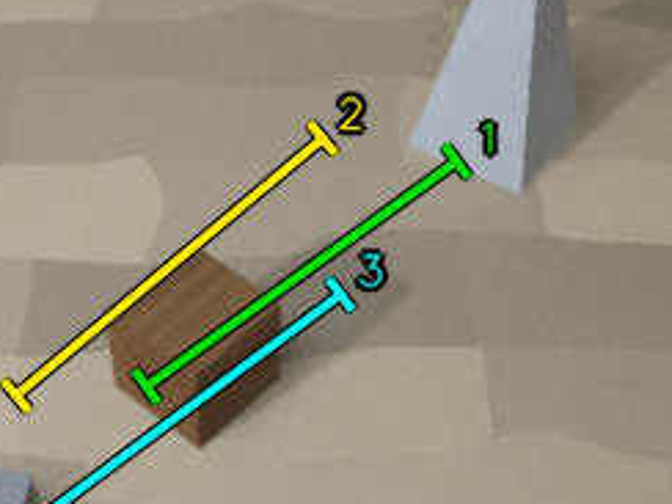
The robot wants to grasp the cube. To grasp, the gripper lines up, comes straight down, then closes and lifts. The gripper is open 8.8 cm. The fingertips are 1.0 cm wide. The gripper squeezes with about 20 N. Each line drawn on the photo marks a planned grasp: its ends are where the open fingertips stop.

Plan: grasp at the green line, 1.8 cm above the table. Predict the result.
It's held firmly, and lifts cleanly.
